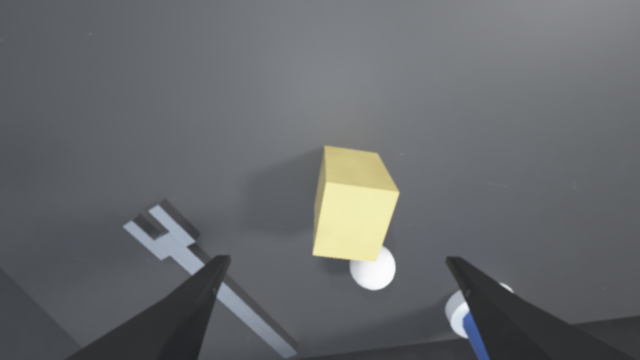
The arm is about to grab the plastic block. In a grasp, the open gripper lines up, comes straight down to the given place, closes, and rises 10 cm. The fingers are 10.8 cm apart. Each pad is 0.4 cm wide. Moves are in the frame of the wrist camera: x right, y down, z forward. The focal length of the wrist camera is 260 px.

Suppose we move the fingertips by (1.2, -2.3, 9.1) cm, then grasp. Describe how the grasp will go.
It's held firmly, and lifts cleanly.

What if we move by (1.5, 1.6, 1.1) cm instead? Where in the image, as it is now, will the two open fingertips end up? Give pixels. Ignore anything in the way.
(264, 281) and (462, 282)

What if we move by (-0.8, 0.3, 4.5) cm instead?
(242, 242) and (401, 242)

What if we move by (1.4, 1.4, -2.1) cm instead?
(248, 304) and (502, 305)

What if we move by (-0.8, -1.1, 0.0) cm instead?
(214, 235) and (428, 236)
